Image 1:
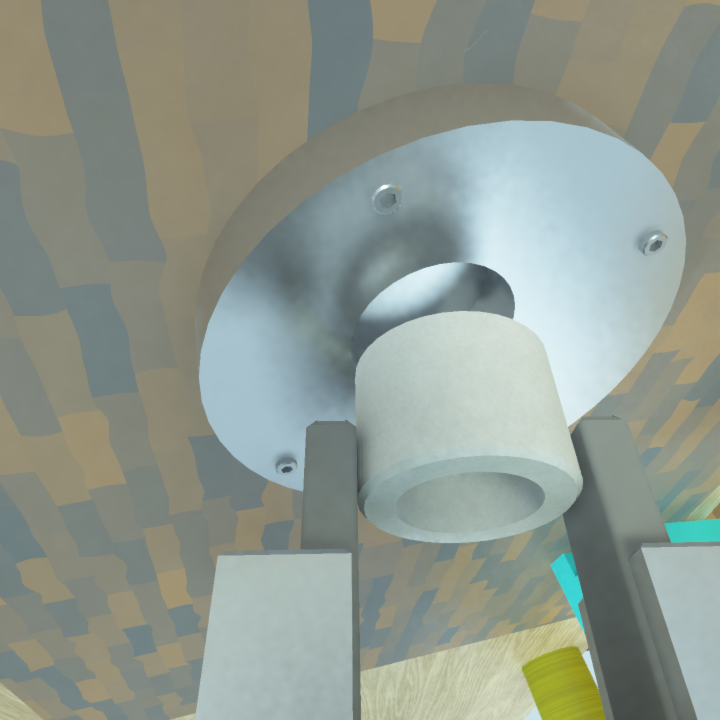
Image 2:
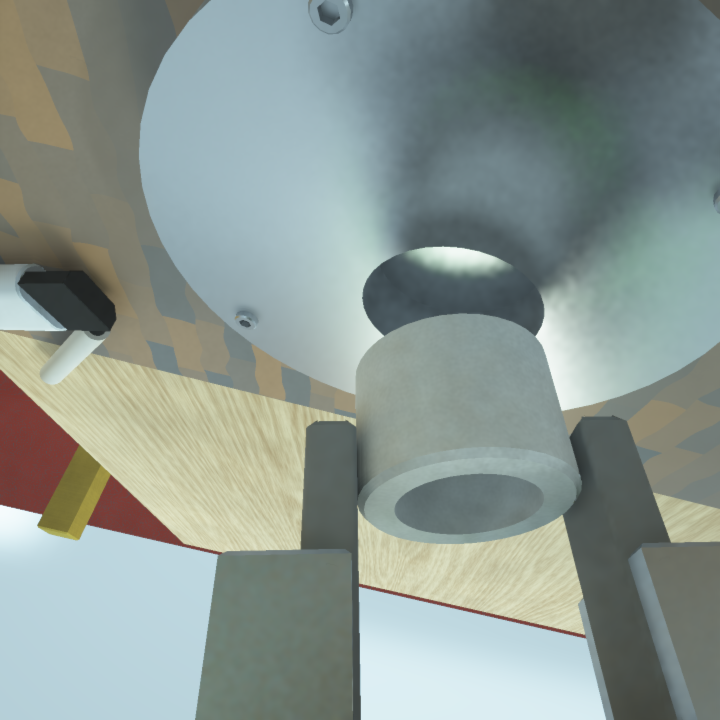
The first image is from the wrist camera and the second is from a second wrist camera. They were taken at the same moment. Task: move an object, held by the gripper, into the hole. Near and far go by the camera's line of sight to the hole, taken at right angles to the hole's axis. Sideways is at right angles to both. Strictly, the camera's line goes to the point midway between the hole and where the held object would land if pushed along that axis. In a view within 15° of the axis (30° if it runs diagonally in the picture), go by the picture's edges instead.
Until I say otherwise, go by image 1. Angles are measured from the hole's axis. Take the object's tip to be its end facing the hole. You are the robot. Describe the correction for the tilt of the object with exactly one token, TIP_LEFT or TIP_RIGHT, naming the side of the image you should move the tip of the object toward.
TIP_LEFT
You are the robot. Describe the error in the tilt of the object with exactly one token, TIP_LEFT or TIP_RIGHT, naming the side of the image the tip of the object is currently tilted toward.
TIP_RIGHT
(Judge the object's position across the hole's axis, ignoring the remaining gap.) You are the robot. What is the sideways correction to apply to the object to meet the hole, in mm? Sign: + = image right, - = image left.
+1 mm
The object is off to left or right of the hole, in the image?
Left
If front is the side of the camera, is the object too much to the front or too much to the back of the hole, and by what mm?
Too much to the front, 3 mm.
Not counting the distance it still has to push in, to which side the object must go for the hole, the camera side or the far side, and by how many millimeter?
To the far side, 3 mm.
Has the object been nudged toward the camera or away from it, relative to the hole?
Toward it
